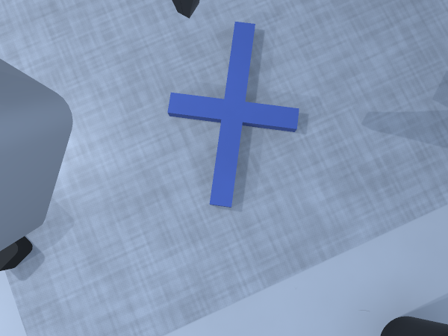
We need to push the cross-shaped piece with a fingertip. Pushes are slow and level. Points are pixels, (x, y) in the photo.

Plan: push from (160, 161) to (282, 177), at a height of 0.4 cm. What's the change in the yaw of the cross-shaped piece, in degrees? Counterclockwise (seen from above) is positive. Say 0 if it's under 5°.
39
